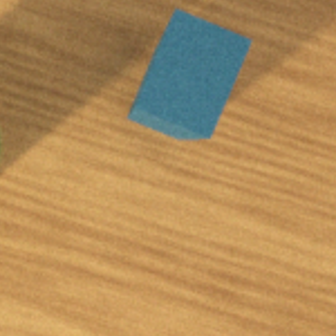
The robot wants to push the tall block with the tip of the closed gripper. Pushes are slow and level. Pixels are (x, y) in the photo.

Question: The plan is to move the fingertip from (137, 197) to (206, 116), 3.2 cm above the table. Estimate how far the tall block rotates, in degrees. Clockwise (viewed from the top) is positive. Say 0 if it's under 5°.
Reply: -31
